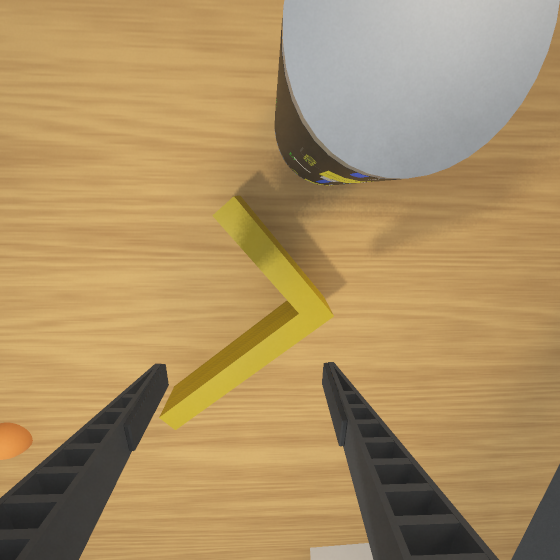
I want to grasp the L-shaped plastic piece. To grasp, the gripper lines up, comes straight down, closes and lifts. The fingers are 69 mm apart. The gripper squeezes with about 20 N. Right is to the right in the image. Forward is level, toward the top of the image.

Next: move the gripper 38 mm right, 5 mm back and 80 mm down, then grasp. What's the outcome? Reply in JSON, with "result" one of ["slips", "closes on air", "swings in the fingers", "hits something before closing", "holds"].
{"result": "holds"}
